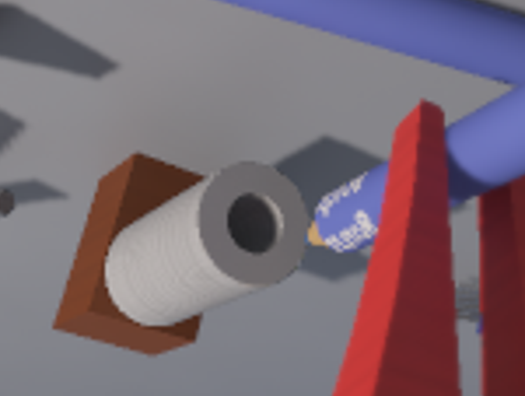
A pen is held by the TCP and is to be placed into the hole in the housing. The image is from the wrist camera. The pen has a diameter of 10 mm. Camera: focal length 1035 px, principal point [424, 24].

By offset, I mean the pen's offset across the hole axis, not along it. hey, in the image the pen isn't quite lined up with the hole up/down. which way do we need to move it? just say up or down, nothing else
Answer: up
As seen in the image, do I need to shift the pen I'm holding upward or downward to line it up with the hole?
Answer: upward
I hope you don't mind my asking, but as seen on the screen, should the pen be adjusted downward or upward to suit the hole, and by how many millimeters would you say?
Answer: Upward, 6.3 mm
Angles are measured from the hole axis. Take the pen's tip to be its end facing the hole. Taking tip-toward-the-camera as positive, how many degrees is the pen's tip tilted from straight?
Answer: -3 degrees
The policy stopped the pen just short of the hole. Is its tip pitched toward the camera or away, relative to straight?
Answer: Its tip is pitched away from the camera.
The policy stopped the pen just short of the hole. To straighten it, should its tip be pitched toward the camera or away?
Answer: Its tip should be pitched toward the camera.
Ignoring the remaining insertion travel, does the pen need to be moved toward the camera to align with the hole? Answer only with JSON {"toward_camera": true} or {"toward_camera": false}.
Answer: {"toward_camera": true}
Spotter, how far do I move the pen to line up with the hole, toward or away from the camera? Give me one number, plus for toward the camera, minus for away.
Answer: +4.3 mm
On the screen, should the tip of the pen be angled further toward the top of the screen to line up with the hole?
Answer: Yes
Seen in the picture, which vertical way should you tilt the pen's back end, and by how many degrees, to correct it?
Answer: Down, 2°
